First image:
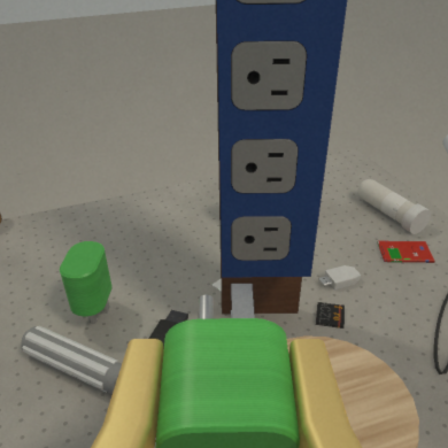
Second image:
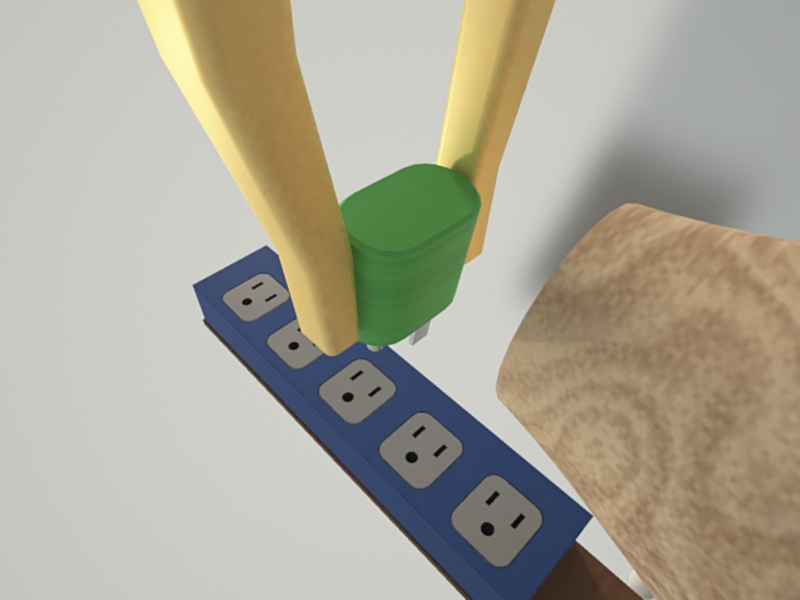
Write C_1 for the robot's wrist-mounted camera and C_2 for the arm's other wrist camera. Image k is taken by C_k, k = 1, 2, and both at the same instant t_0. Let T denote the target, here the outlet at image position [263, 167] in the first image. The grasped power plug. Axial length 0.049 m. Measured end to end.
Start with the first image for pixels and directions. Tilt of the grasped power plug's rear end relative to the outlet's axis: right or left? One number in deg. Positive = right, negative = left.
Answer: 0
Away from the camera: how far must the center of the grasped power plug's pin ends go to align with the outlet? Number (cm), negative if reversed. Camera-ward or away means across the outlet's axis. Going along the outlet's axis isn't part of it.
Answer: +0.31
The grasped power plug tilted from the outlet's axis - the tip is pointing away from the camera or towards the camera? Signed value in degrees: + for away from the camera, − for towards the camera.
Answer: -6
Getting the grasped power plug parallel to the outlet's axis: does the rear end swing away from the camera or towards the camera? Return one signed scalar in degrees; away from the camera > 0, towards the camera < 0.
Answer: -6
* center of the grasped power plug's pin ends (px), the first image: (224,298)
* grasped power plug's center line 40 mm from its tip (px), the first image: (227,415)
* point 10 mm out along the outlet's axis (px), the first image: (265,178)
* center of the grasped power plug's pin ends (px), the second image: (390,334)
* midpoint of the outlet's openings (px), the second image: (421,448)
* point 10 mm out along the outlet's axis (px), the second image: (422,437)
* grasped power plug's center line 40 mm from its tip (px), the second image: (406,235)
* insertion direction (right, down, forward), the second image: [-0.02, 0.68, 0.73]
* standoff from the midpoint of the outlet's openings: 9.02 cm
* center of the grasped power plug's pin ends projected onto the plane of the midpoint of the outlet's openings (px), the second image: (387,473)
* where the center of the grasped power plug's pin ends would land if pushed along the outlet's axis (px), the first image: (224,164)
